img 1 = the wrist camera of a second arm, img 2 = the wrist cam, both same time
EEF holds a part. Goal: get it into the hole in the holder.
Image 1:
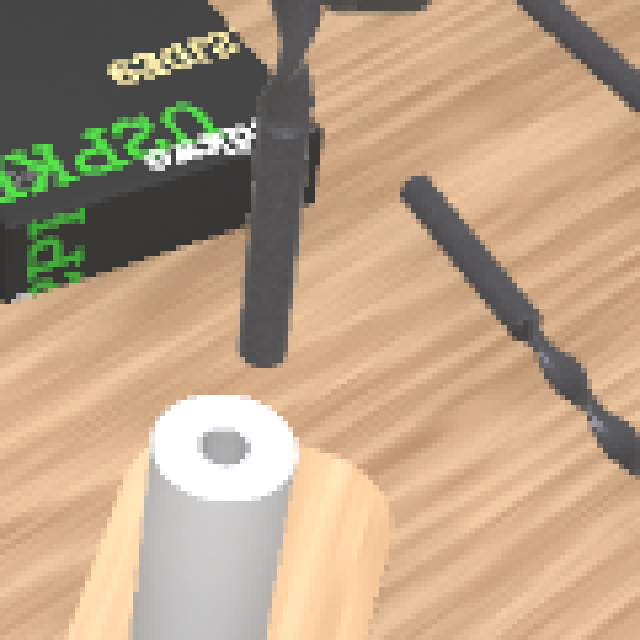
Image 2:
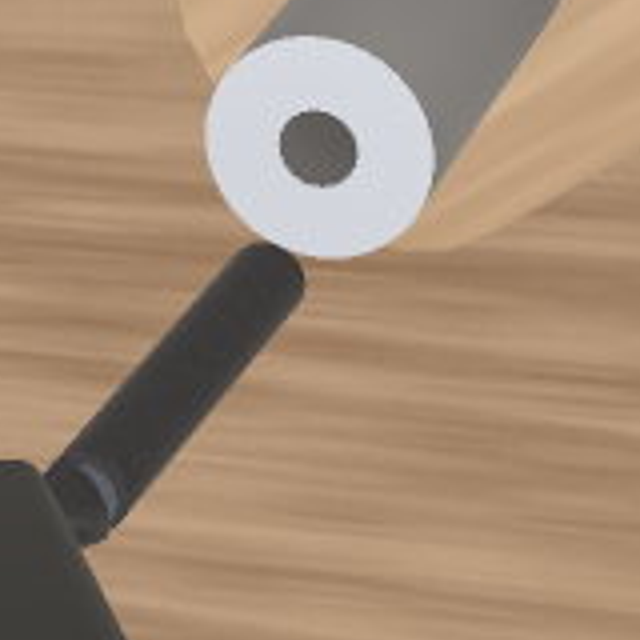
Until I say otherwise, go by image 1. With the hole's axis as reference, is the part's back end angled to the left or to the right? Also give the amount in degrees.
left, 2 degrees
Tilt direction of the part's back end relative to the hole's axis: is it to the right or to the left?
left
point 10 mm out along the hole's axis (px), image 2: [257, 229]
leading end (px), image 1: [262, 353]
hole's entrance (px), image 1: [224, 446]
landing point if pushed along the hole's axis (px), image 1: [247, 452]
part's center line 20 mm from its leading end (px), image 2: [119, 453]
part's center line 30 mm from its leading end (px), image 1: [291, 53]
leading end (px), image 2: [269, 276]
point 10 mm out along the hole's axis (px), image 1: [236, 362]
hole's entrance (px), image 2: [318, 149]
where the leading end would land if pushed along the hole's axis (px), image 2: [339, 180]
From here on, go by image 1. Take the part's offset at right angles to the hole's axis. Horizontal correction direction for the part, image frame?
left
